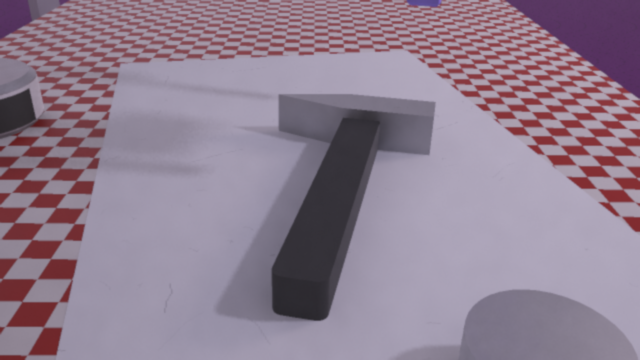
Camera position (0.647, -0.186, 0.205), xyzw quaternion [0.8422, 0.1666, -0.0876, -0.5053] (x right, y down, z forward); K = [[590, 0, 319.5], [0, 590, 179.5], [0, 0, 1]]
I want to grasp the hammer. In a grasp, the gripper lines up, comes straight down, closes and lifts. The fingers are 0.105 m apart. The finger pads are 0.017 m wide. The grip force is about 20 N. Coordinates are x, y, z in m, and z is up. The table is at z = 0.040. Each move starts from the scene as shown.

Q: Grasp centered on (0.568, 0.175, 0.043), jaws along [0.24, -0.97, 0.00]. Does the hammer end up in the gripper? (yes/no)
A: yes

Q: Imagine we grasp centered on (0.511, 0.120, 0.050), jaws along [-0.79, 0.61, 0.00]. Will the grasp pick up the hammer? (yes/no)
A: no

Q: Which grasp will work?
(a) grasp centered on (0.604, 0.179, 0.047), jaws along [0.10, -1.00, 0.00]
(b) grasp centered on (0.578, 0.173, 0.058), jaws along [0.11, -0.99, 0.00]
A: (b)
